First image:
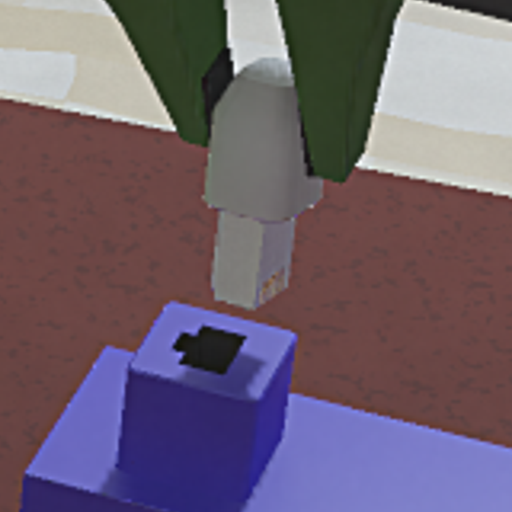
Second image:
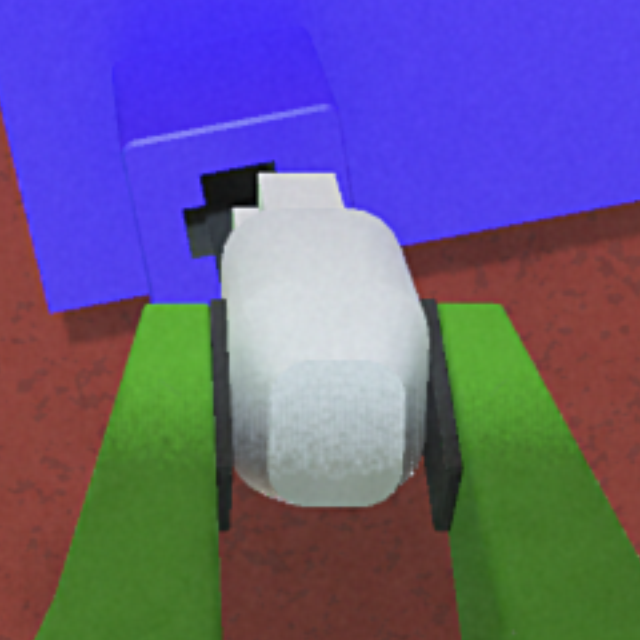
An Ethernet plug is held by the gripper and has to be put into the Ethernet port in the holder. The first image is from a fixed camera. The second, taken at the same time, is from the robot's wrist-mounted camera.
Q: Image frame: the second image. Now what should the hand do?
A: Tilt the Ethernet plug's tail end 8.9 deg further from the camera, pivoting on its leading end. Turn it 10.3 deg anticlockwise, as seen from its tail end. Move the Ethernet plug 4 mm to the left and 3 mm further from the camera. Then slide it straight in.
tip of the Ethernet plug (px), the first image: (250, 293)
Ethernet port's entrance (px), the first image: (213, 349)
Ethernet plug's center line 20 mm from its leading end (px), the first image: (265, 169)
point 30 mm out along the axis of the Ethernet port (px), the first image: (235, 177)
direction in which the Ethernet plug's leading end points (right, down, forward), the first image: [-0.05, 0.91, 0.42]
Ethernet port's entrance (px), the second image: (246, 223)
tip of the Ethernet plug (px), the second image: (294, 233)
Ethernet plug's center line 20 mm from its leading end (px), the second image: (315, 334)
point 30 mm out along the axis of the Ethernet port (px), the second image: (294, 419)
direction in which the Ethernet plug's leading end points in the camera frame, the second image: [0.00, -0.24, 0.97]
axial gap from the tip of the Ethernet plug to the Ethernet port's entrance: 9 mm
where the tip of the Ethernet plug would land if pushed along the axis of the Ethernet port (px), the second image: (280, 183)
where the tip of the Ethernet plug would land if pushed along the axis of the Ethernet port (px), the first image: (243, 344)
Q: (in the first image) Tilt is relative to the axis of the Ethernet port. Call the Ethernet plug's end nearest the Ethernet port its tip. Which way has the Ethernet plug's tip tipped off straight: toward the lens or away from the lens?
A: Toward the lens, by 9.1°.
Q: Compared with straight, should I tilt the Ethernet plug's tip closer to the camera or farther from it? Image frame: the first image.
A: Farther from the camera.
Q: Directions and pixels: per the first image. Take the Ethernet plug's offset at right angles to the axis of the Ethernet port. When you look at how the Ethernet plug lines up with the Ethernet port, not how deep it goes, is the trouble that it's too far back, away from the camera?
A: Yes
